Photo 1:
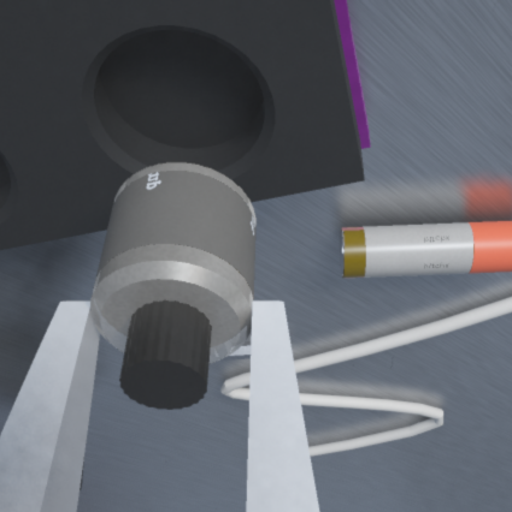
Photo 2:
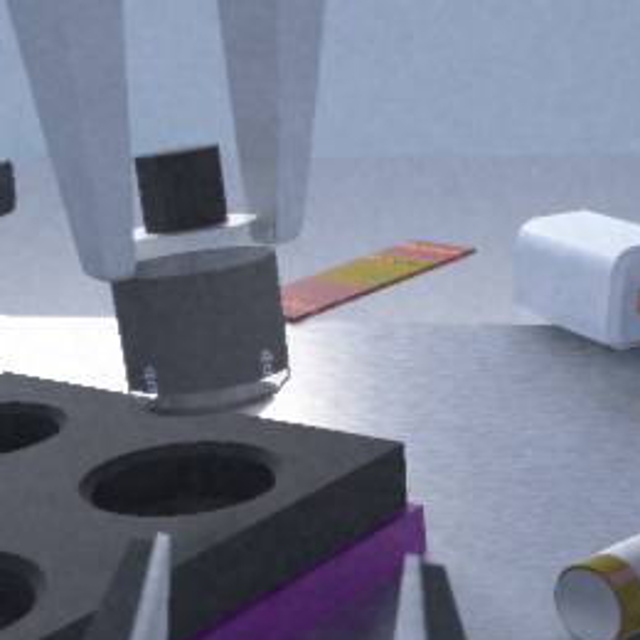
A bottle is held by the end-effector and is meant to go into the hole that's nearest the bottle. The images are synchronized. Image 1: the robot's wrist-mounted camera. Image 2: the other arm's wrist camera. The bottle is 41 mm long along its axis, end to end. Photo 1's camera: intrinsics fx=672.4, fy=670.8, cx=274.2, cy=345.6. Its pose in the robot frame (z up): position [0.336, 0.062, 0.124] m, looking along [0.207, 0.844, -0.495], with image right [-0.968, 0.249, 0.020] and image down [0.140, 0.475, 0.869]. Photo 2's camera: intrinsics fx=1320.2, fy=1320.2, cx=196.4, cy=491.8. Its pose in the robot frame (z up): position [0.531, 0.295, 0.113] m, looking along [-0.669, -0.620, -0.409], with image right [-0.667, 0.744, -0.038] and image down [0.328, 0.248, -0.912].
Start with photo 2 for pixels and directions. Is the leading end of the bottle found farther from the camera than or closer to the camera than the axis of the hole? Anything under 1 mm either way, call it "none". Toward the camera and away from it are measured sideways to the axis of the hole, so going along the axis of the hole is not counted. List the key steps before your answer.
Photo 2: leading end at [211, 397], hole at [181, 476]
Photo 1: leading end at [185, 214], hole at [179, 116]
Let g be the gap along the axis, d the offset away from photo 2's camera, and s the offset to the right in photo 2
s ≈ 6.5 mm
In photo 2 it looks 12.7 mm out along the axis: 0.94 g + 0.35 d - 0.01 s = 12.7
In photo 1 it looks 17.8 mm out along the axis: 0.61 g - 0.75 d + 0.26 s = 17.8
Solving: g = 16.6 mm, d = -8.0 mm
Answer: Closer

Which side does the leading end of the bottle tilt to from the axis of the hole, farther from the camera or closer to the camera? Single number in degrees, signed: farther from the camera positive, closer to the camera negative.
-4

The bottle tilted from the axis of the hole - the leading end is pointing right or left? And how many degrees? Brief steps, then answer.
Leading end at [211, 397]
30 mm back along its center line: [185, 217]
If it were straight, that would be at [194, 218]
The difference has a component of 8.2 px left
At about 6.22 px/mm, that's 8.2 / 6.22 = 1.3 mm
Its tail end leans asin(1.3 / 30) = 2° that way, so its leading end points right
Answer: Right, 2°

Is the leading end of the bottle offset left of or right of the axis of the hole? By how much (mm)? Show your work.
Leading end at [211, 397], hole at [181, 476]
Gap along the axis ≈ 16.5 mm
Pushed straight in, it lands at [220, 488]
Its miss has a component of 36.8 px right
Scale that way ≈ 5.7 px/mm
Offset = 36.8 / 5.7 = 6.5 mm
Answer: Right, 6.5 mm

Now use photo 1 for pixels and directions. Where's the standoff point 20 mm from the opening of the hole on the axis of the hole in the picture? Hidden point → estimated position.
[170, 187]

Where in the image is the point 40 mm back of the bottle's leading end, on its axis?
[164, 382]

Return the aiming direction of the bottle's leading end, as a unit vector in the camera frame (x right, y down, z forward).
[0.00, -0.78, 0.62]

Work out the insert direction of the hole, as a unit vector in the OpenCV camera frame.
[0.00, -0.83, 0.56]

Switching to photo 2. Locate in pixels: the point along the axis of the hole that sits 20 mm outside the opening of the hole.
[170, 368]

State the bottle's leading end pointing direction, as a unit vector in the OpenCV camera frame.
[0.14, 0.94, 0.30]

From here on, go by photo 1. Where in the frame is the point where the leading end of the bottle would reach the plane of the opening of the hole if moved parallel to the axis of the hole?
[191, 157]
